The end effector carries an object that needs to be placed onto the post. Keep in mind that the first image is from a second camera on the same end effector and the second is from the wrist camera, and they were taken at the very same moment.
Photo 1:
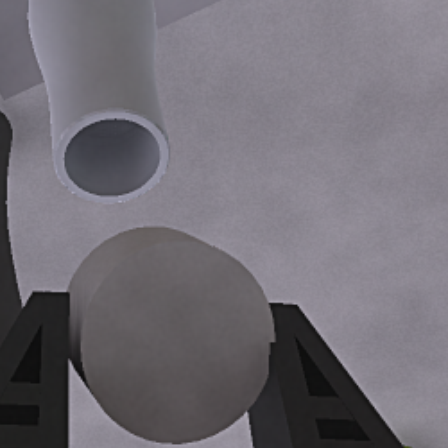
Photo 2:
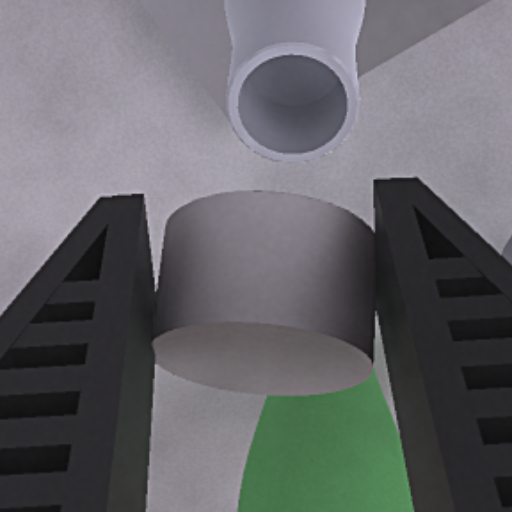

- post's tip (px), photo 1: (112, 158)
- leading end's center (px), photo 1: (150, 317)
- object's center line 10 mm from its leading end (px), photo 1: (169, 333)
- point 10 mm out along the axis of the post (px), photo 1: (118, 199)
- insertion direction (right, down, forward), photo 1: [-0.07, -0.50, 0.86]
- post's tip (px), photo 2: (292, 105)
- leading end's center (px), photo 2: (271, 237)
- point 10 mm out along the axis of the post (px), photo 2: (291, 138)
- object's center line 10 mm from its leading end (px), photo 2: (264, 322)
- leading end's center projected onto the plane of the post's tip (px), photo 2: (277, 105)
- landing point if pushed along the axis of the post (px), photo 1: (125, 158)
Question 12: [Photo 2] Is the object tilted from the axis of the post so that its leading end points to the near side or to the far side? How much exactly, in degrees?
near side, 34 degrees
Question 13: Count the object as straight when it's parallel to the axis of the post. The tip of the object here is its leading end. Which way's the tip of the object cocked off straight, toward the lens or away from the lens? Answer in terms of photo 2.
Toward
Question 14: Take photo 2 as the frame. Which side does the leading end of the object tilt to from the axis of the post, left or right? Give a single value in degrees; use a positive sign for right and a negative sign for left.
2
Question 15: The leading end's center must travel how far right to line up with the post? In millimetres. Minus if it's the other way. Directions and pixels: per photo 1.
-2.0
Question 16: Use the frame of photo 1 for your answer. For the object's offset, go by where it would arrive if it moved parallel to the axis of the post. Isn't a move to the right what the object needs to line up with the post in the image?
No
